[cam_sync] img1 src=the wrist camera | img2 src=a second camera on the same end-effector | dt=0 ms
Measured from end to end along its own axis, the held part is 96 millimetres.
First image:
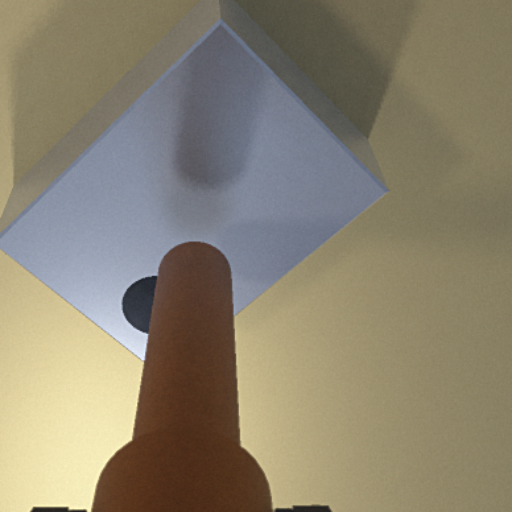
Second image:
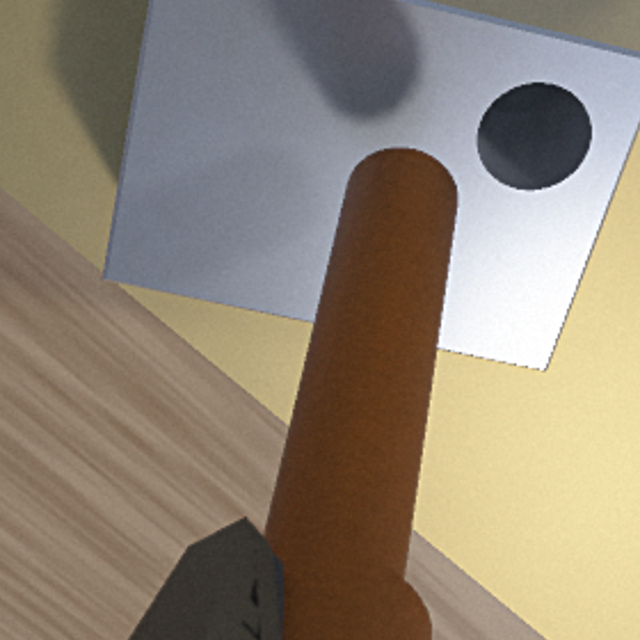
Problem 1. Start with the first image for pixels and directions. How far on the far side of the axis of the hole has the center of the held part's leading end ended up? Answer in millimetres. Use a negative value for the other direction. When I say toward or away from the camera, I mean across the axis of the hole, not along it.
-17.0
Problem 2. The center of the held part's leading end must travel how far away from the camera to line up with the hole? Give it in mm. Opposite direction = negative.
17.0
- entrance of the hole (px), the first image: (157, 306)
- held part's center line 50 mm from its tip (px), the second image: (354, 449)
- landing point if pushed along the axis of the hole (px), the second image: (398, 149)
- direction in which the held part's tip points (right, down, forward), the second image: [0.14, -0.69, 0.71]
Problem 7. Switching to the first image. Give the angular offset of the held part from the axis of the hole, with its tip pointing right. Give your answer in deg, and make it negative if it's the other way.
1.4
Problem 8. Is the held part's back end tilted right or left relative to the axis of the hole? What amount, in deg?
left, 1.4 deg
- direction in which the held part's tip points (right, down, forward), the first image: [0.01, -0.36, 0.93]
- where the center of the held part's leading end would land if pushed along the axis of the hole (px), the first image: (194, 240)
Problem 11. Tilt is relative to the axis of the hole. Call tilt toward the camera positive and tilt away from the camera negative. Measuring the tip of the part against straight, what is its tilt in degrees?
-9.8°
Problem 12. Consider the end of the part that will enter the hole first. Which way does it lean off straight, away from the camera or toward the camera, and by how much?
Away from the camera, 9.8°
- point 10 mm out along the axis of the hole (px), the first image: (155, 331)
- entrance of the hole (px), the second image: (534, 137)
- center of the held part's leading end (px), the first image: (194, 276)
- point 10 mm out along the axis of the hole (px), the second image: (541, 169)
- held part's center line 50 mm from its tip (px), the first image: (188, 399)
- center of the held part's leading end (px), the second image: (401, 197)
